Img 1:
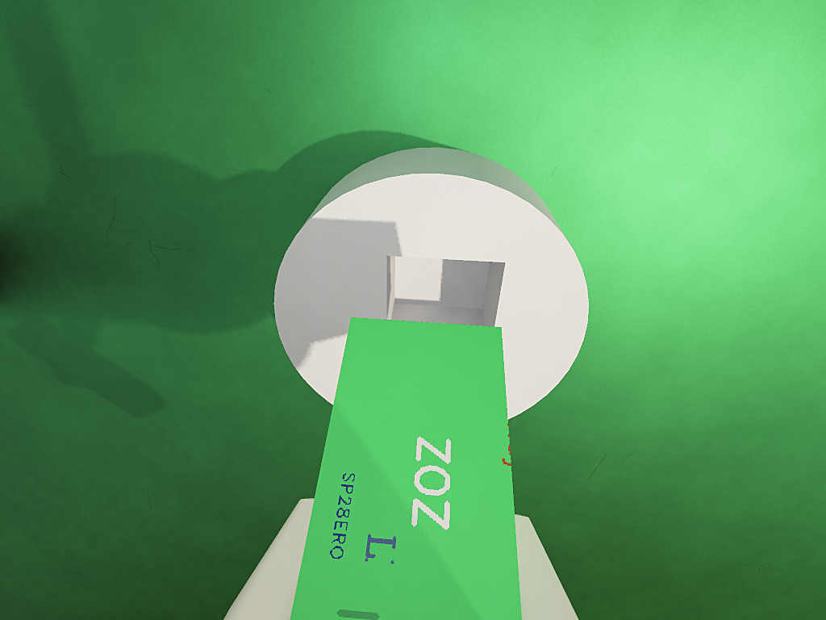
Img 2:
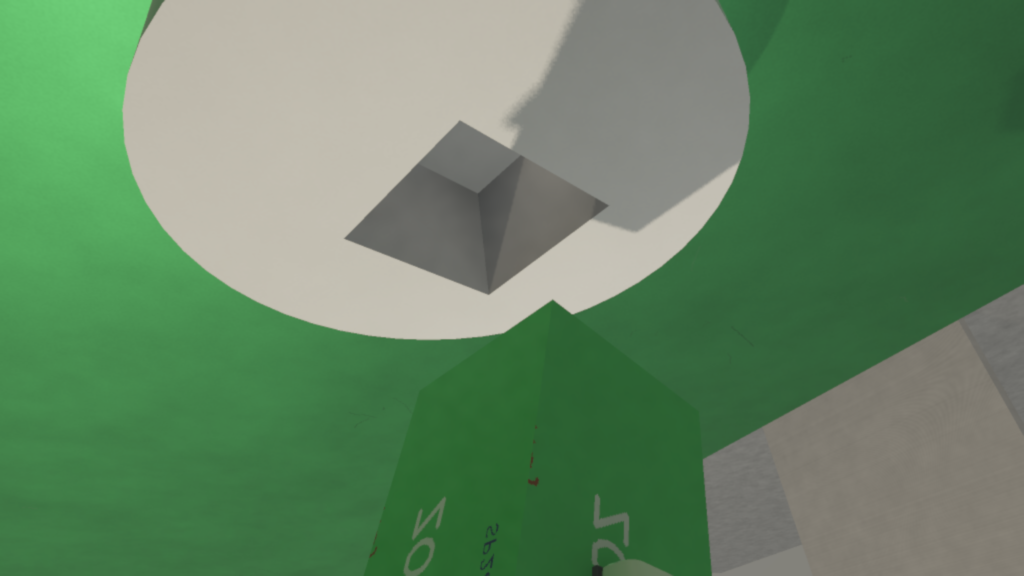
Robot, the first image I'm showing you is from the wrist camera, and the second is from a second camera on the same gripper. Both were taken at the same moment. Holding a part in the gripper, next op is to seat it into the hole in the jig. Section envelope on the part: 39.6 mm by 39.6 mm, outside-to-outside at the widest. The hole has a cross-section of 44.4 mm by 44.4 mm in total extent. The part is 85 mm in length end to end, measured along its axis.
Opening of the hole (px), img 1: (441, 309)
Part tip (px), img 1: (423, 360)
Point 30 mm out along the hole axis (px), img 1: (441, 356)
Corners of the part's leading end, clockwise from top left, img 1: (351, 316), (501, 326), (480, 395), (362, 387)
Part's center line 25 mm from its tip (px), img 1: (417, 442)
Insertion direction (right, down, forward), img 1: [0.07, -0.54, 0.84]
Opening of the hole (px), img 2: (476, 222)
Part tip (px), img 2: (555, 400)
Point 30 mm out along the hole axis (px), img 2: (488, 332)
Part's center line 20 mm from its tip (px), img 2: (545, 489)
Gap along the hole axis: 46 mm
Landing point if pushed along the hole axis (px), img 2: (527, 224)
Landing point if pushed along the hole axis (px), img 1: (427, 285)
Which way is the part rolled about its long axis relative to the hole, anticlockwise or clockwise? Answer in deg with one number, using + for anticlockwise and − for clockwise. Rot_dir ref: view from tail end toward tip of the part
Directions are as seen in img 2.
0
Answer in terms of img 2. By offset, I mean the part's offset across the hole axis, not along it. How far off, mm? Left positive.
-12 mm
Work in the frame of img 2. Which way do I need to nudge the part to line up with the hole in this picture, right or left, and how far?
Left, 12 mm
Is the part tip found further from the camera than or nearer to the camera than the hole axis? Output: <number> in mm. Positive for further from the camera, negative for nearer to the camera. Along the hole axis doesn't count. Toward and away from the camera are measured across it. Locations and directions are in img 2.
3
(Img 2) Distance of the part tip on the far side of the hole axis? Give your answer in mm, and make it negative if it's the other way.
3
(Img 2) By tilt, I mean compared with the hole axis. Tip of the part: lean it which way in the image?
Left
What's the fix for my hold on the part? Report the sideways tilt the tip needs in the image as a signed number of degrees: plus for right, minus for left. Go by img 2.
-13°
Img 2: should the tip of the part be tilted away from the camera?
no
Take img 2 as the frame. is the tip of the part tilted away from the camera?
yes
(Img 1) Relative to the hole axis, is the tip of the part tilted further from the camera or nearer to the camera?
Nearer
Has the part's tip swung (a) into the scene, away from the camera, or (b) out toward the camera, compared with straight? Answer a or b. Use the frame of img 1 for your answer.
b
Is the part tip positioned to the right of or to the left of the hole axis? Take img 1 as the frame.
Left
